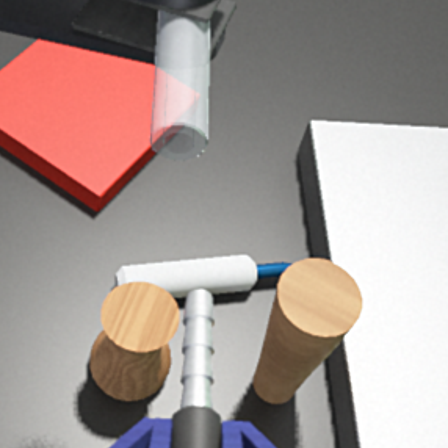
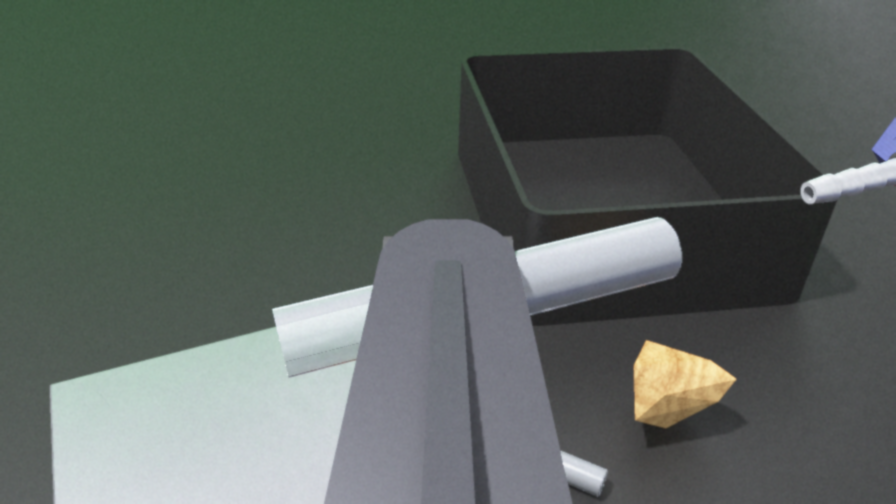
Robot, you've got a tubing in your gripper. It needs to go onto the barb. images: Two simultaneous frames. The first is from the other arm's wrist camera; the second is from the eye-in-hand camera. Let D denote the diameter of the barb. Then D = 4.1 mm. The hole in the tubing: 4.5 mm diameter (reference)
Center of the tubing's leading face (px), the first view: (178, 143)
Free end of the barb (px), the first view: (199, 296)
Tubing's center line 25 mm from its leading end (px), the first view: (183, 26)
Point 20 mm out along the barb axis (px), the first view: (202, 176)
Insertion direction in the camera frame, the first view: [0.01, 0.79, -0.61]
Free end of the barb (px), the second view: (808, 193)
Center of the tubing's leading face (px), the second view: (665, 247)
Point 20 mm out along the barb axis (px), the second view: (689, 221)
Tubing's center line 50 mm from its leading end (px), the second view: (298, 339)
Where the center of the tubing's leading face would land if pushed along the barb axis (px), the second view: (824, 207)
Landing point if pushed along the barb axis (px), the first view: (171, 295)

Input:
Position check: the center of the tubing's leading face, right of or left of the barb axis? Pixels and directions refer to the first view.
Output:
Left

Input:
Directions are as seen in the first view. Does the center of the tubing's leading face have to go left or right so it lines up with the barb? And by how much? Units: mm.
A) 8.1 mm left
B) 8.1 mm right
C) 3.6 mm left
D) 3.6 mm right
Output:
D
